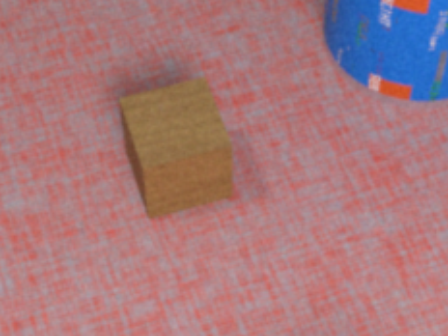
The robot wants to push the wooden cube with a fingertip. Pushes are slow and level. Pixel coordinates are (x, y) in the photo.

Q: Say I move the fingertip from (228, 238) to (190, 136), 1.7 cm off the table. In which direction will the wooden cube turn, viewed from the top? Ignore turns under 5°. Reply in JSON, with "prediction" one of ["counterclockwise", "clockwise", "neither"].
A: {"prediction": "counterclockwise"}
